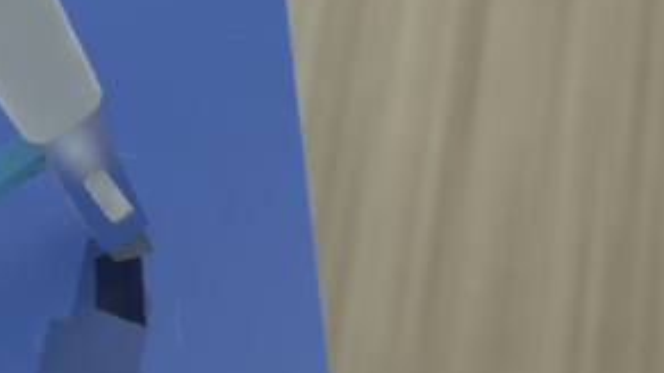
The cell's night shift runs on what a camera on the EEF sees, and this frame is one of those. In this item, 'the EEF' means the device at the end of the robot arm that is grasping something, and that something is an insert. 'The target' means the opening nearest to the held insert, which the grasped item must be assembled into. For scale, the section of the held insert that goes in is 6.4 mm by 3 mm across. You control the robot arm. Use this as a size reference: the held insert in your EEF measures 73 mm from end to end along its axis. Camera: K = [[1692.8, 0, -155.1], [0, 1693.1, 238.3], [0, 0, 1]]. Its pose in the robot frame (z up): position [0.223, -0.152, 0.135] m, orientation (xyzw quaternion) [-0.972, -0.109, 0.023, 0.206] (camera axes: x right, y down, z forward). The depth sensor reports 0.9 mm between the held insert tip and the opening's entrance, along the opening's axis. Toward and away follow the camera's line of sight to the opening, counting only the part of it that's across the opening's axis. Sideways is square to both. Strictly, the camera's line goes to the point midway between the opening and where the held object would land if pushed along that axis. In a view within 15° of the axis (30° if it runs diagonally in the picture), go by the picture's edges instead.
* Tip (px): (118, 234)
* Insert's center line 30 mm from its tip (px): (20, 55)
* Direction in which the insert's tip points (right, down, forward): [0.35, 0.38, 0.85]
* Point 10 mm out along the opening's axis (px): (139, 230)
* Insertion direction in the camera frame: [0.00, 0.41, 0.91]
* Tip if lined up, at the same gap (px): (121, 277)
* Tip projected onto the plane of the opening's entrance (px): (116, 239)
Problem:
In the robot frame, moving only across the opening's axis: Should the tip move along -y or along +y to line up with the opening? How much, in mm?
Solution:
-y, 3.6 mm
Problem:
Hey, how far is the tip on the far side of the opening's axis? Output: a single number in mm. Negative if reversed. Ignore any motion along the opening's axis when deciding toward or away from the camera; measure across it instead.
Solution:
+3.4
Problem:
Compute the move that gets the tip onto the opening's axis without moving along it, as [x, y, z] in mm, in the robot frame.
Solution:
[0.8, -3.6, 0.0]
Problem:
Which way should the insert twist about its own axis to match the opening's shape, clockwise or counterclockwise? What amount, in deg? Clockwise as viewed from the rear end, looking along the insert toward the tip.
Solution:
Clockwise, 29°
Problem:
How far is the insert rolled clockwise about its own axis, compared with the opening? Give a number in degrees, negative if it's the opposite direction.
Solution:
-29
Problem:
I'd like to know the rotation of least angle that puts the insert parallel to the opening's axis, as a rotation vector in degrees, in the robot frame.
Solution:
[-4, 20, 0]
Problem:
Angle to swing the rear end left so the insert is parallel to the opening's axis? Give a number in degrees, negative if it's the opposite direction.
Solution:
-19
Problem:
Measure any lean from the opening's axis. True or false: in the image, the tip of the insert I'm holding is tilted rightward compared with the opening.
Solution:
True
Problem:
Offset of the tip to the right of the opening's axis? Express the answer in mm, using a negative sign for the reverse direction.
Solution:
-1.4
